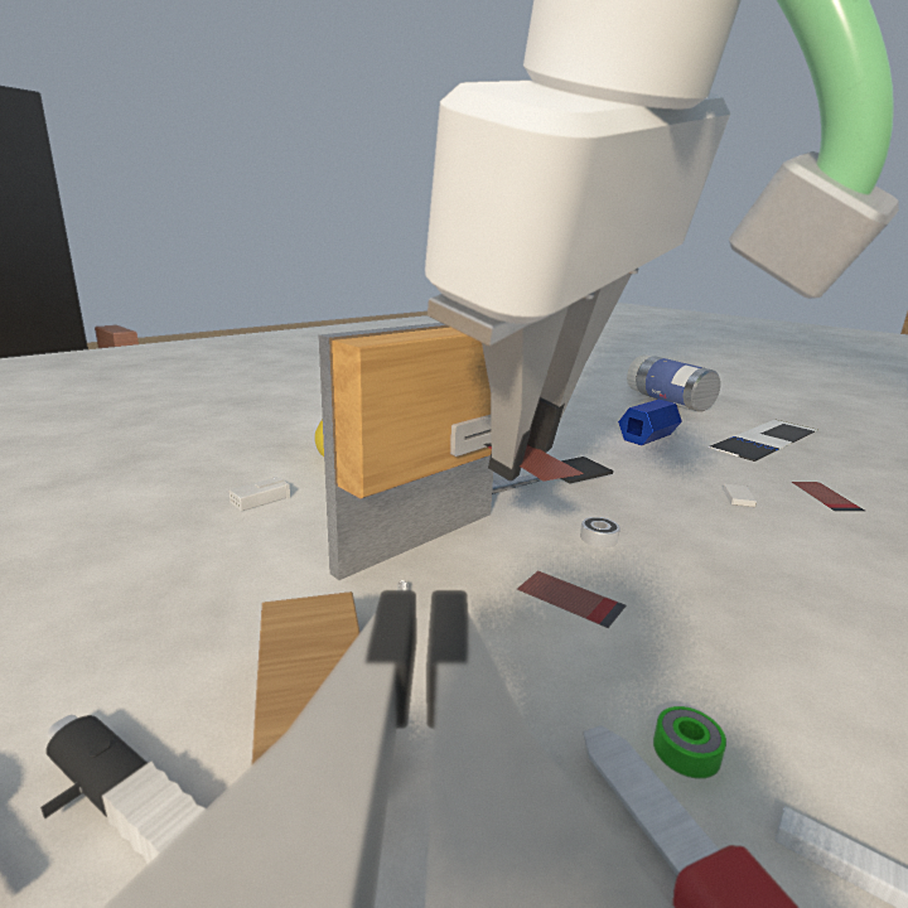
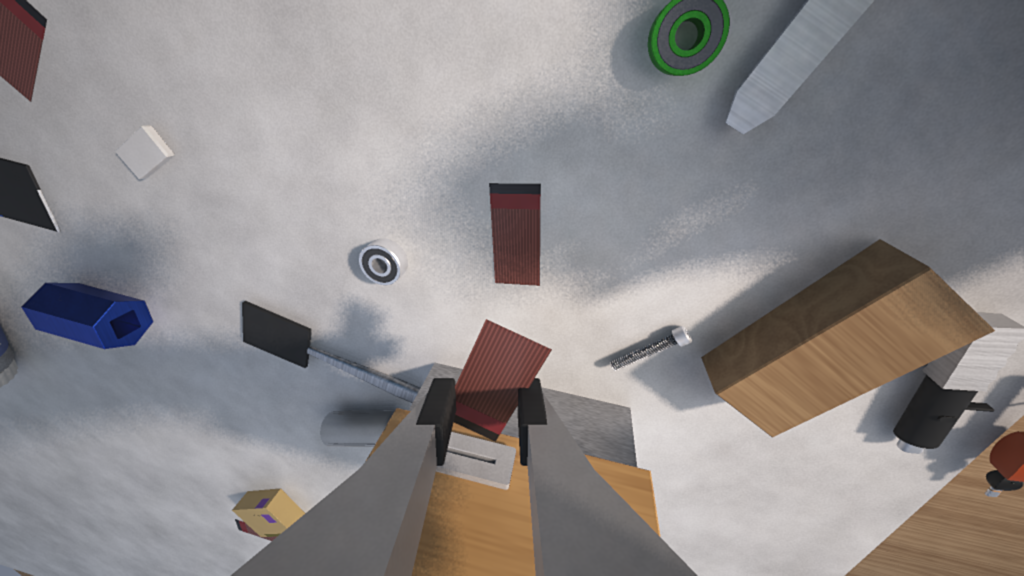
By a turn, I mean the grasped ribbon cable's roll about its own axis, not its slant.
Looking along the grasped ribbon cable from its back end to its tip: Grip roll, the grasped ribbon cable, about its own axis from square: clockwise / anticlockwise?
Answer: clockwise

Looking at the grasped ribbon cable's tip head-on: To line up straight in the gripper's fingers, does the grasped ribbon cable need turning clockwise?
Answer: yes
